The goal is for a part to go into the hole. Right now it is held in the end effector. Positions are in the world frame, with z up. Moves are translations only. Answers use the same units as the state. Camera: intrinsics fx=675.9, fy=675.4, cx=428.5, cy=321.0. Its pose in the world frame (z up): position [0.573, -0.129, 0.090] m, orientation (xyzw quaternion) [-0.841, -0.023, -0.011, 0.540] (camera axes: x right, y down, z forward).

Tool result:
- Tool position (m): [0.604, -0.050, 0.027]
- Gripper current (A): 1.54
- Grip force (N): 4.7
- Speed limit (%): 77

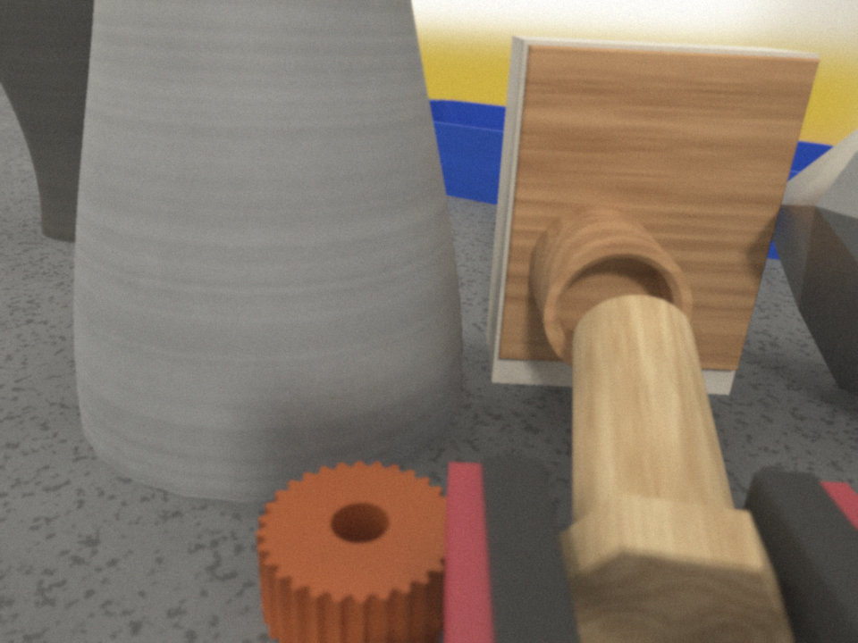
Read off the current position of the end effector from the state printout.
[0.604, -0.050, 0.027]
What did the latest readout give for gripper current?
1.54 A
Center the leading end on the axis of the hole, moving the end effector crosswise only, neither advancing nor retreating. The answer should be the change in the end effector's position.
[-0.001, 0.000, 0.001]
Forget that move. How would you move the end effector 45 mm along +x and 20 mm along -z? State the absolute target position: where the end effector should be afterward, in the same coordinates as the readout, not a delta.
[0.649, -0.050, 0.007]
